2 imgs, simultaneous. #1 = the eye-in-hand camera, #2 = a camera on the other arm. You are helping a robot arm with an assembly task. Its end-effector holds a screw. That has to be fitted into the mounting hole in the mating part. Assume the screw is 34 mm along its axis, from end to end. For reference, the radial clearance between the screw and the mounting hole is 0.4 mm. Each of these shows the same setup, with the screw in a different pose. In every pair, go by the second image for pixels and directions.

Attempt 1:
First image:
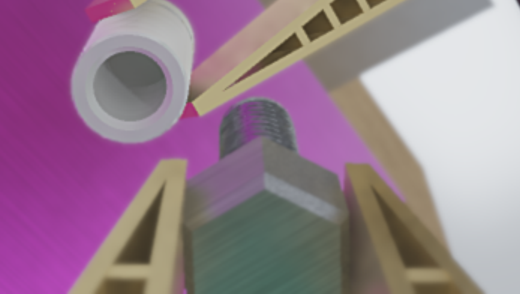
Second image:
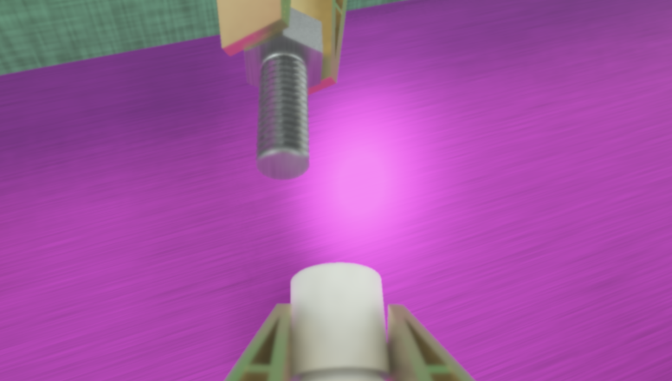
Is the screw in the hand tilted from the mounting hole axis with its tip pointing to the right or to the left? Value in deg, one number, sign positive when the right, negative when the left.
0
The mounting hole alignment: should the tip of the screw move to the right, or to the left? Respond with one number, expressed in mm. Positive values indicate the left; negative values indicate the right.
-9
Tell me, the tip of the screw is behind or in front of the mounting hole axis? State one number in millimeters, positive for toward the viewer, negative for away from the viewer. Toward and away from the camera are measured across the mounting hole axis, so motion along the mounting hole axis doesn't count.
16
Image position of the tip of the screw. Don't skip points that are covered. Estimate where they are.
(282, 166)
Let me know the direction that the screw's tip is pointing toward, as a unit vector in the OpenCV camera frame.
[0.03, 0.84, -0.53]

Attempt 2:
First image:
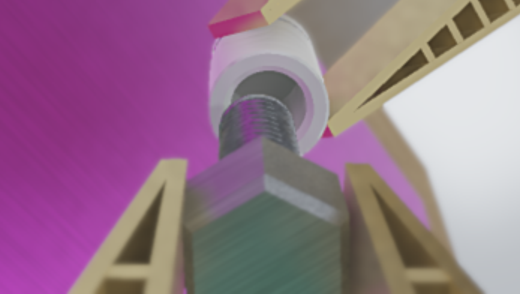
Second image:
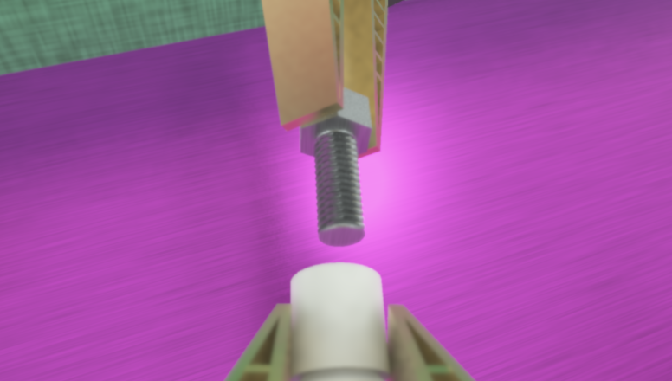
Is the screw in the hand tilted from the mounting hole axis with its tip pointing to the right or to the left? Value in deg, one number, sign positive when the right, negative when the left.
1
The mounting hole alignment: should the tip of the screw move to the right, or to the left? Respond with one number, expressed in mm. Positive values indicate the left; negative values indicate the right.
2
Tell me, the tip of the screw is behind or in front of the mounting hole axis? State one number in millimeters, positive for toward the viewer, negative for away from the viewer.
-1
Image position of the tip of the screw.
(341, 237)
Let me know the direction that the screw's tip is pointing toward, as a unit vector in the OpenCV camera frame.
[0.04, 0.84, -0.54]

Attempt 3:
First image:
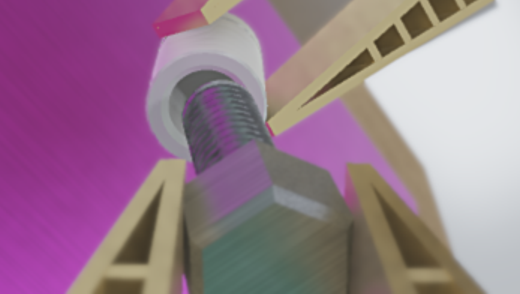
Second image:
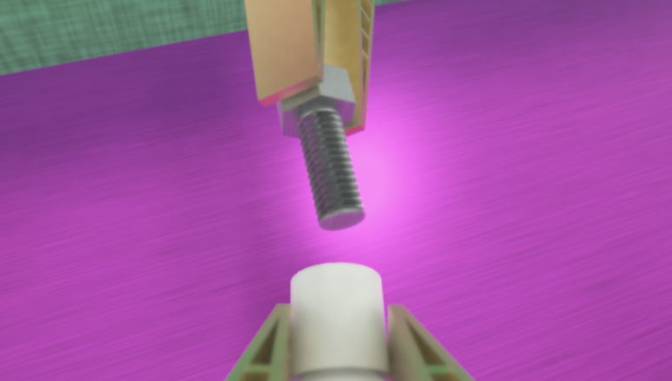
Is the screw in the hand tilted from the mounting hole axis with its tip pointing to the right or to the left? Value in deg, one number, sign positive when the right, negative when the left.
10
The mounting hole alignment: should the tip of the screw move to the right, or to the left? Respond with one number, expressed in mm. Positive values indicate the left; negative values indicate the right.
2
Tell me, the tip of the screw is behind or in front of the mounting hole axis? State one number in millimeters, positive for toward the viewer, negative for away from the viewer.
3
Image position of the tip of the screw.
(342, 221)
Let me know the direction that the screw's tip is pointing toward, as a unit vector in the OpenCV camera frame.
[0.20, 0.88, -0.44]

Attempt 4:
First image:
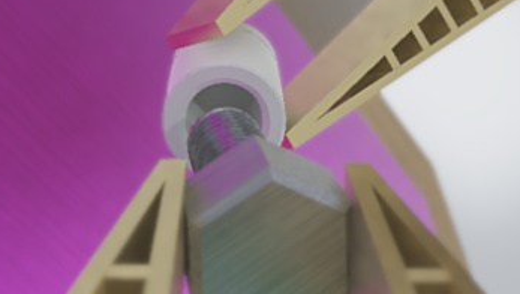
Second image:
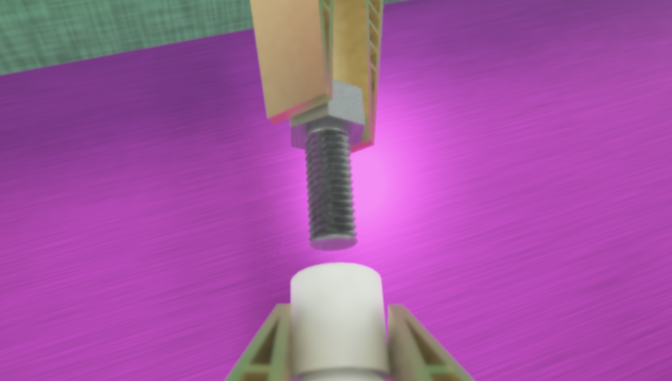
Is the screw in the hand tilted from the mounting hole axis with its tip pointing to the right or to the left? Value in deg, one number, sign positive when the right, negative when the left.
1
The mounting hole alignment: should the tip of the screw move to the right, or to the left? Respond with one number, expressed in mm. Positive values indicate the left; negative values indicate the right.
0
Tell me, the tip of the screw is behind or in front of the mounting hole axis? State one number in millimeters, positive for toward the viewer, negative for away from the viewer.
0
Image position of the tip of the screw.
(333, 244)
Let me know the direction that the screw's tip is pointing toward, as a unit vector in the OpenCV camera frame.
[0.05, 0.92, -0.40]

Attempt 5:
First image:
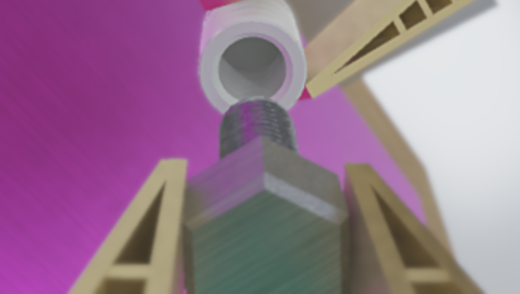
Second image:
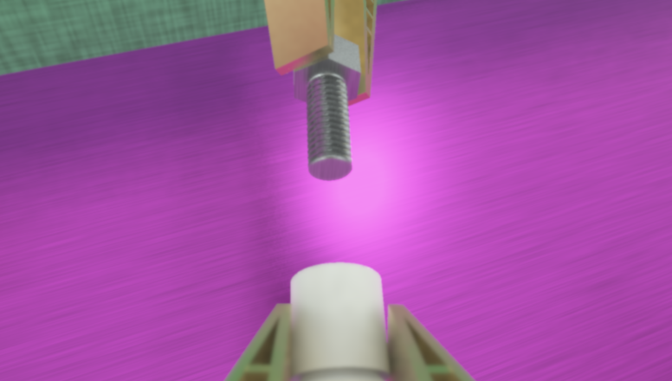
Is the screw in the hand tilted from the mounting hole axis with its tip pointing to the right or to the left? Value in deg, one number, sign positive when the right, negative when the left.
0
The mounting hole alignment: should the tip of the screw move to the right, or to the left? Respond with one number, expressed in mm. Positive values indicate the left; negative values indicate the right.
0
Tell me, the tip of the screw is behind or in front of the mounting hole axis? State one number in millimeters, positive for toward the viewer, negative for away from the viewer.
0
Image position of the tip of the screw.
(330, 170)
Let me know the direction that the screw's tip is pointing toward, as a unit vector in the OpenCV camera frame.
[0.03, 0.84, -0.53]
